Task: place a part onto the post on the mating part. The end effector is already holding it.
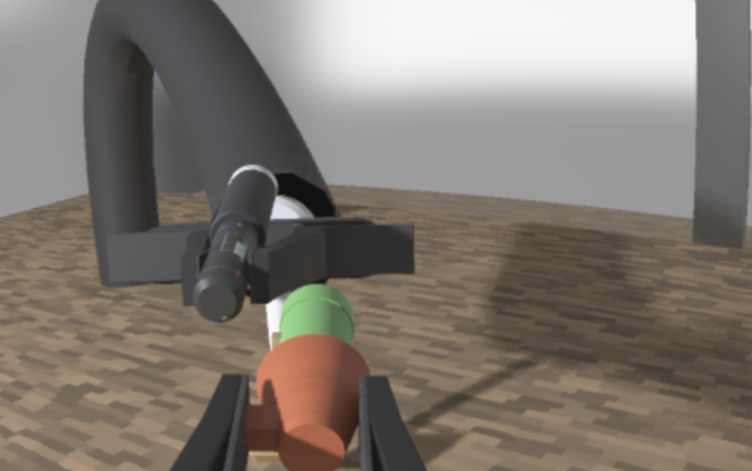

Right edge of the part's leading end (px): (352, 324)
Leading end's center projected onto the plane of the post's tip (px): (317, 302)
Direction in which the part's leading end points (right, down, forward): [0.00, -0.48, 0.88]
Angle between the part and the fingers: 0.0 degrees
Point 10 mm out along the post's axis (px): (212, 317)
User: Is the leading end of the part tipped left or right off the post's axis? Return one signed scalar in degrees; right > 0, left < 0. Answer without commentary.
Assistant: 0.0
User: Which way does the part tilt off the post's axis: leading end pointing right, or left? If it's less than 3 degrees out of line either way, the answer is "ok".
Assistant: ok
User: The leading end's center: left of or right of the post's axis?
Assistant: Right
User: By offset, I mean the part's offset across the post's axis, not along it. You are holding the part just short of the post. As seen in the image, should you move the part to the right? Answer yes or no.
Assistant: No
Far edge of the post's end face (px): (214, 319)
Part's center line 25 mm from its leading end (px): (315, 361)
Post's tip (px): (217, 302)
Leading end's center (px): (317, 317)
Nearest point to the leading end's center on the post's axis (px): (212, 317)
